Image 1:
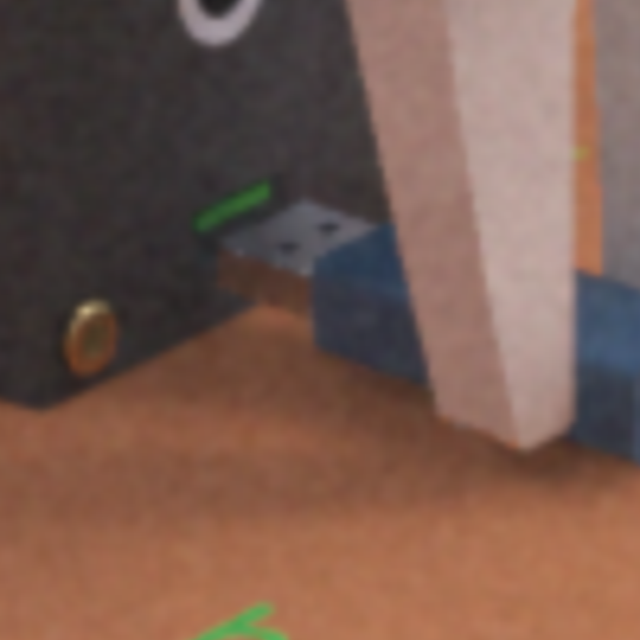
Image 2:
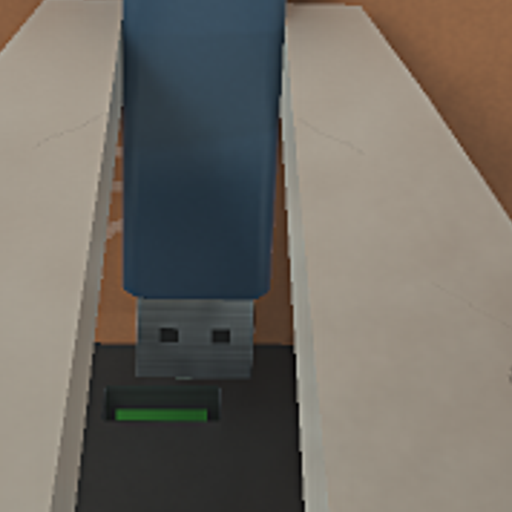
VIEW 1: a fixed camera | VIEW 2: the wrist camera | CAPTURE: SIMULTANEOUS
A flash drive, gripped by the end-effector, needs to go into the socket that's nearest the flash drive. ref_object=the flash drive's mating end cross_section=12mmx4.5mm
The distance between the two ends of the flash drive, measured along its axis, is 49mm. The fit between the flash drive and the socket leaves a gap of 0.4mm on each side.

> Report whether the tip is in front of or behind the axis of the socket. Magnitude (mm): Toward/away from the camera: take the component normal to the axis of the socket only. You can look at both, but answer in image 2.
Behind, 0.1 mm
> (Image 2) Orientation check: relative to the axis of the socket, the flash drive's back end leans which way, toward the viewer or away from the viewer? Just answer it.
Away
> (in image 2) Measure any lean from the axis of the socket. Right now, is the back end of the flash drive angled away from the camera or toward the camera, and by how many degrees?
Away from the camera, 3 degrees
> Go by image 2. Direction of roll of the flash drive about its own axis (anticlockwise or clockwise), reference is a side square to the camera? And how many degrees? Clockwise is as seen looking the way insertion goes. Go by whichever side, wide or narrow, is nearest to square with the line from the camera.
0 degrees
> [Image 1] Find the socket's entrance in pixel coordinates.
[240, 218]
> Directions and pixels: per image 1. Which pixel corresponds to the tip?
[261, 244]
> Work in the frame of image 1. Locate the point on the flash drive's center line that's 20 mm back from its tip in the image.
[431, 303]
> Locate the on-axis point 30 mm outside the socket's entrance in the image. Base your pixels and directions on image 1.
[497, 287]
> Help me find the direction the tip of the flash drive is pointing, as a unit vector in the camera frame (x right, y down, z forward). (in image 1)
[-0.67, -0.19, 0.72]
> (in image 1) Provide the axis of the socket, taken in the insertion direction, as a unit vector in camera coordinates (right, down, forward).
[-0.67, -0.13, 0.73]
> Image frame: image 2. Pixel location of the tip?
[194, 364]
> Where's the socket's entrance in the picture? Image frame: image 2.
[162, 403]
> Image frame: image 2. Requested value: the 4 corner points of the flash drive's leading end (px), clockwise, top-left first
[138, 349], [250, 351], [251, 380], [135, 378]
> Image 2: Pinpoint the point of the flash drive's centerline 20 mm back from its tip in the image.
[198, 207]
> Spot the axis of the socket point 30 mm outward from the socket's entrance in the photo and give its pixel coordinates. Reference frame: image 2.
[161, 177]
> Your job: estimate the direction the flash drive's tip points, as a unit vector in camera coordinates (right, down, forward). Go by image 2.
[-0.04, 0.89, 0.45]
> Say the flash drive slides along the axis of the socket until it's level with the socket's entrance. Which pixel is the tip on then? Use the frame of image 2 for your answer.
[193, 402]
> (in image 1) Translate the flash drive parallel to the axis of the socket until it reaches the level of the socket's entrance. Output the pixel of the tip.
[216, 231]
